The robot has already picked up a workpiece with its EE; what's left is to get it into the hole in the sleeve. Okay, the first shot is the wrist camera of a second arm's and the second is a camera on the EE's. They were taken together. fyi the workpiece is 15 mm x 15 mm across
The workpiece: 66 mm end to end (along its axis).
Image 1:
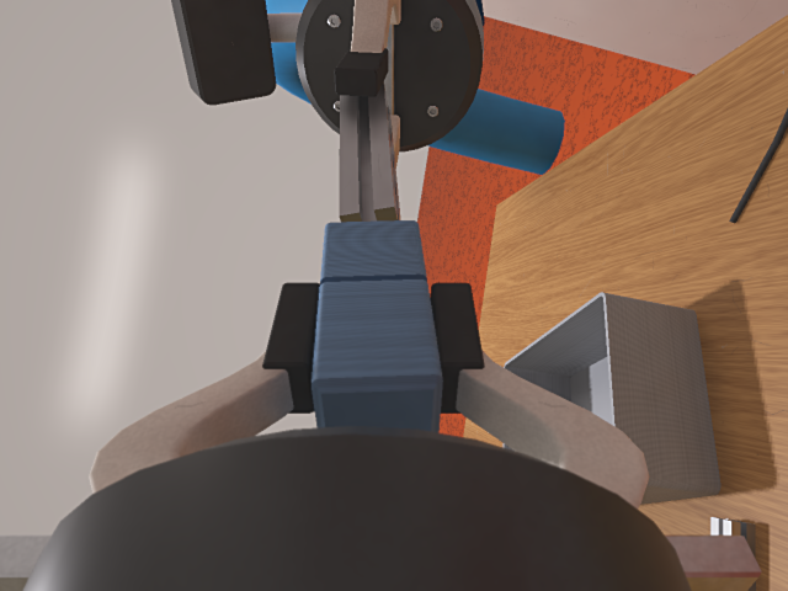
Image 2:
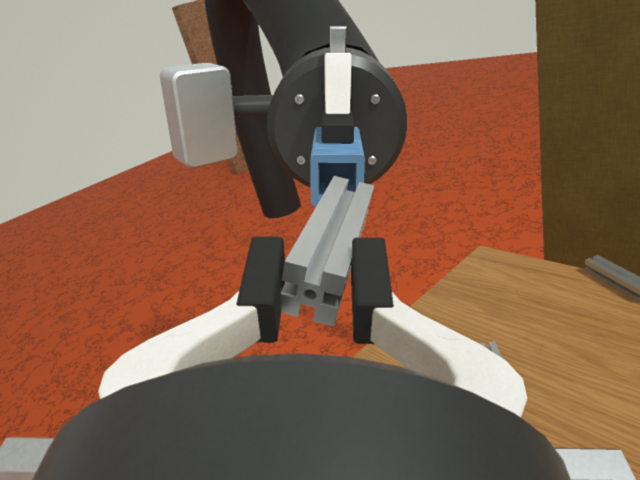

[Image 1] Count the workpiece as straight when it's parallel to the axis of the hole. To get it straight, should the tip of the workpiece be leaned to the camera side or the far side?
Lean it 10° to the camera side.
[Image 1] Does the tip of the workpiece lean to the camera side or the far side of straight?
It leans to the far side, by 10°.
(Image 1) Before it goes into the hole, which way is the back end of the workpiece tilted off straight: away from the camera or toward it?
The back end is tilted 10° toward the camera.
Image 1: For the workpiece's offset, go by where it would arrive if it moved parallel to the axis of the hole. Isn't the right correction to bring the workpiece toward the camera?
Yes
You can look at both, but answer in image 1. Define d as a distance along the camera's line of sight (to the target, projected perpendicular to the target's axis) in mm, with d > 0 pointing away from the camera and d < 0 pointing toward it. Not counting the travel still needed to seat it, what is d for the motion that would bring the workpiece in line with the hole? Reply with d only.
-5
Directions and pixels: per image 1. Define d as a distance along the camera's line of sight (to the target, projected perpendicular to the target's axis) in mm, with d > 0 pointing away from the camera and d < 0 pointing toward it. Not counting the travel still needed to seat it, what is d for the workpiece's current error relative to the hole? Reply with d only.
5
